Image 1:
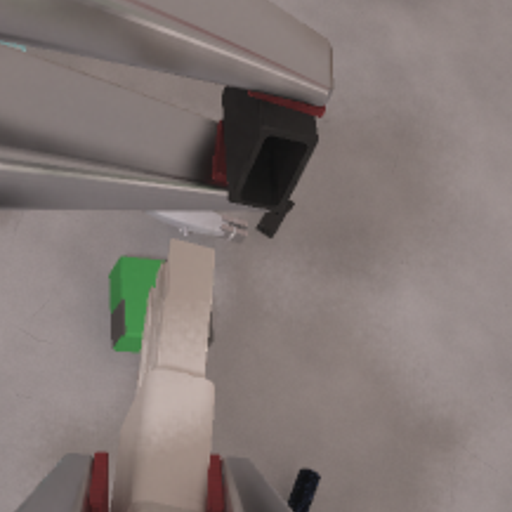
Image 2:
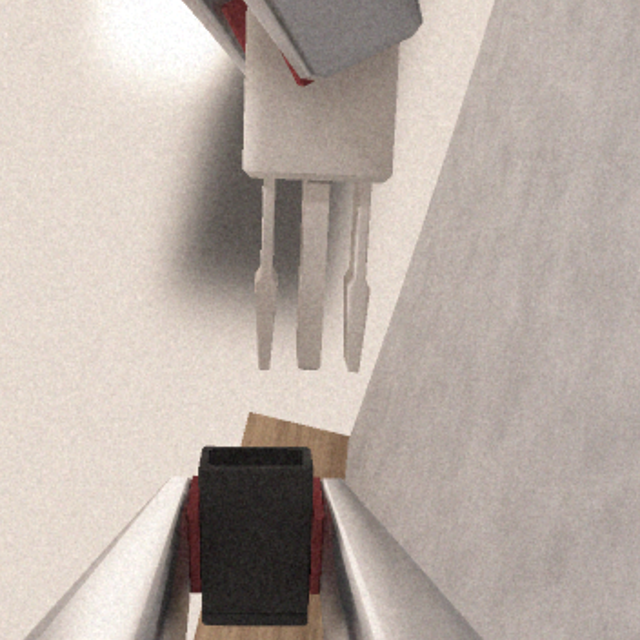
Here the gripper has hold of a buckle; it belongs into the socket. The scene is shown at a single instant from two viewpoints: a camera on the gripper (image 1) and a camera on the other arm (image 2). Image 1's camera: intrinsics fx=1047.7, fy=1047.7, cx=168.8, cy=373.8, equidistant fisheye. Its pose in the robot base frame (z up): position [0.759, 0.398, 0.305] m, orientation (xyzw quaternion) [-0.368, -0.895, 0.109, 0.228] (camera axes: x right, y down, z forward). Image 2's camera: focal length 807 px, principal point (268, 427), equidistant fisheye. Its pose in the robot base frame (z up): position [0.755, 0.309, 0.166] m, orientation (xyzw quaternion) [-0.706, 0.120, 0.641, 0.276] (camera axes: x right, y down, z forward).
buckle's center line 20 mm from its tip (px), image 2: (314, 226)

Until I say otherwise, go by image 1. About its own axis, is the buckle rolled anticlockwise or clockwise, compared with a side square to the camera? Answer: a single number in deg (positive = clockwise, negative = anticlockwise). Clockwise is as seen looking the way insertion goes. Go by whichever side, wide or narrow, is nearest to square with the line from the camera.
12
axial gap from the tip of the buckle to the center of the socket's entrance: 21.0 mm
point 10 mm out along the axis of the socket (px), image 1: (276, 212)

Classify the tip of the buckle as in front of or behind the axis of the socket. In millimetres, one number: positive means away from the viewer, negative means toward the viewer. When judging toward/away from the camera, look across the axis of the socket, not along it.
1.7

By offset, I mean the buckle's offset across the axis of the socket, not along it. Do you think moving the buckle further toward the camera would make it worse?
No
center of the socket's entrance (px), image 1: (272, 172)
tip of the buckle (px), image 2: (307, 362)

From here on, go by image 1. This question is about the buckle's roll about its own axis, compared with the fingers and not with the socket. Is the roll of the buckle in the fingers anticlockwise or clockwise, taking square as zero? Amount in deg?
clockwise, 15°
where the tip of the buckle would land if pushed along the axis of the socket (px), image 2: (303, 493)
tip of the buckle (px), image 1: (181, 271)
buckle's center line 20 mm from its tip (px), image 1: (170, 367)
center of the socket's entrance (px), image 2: (256, 457)
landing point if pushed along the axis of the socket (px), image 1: (179, 184)
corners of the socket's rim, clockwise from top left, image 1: (267, 134), (309, 144), (277, 207), (237, 199)
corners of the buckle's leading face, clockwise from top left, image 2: (258, 352), (353, 354), (359, 372), (258, 369)

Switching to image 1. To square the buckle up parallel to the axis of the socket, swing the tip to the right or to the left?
left

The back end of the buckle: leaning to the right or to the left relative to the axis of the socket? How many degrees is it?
left, 5°

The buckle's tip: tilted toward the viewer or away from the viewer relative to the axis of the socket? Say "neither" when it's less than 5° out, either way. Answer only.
neither

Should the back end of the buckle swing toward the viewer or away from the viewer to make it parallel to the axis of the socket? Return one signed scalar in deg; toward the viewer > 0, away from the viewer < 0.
-1
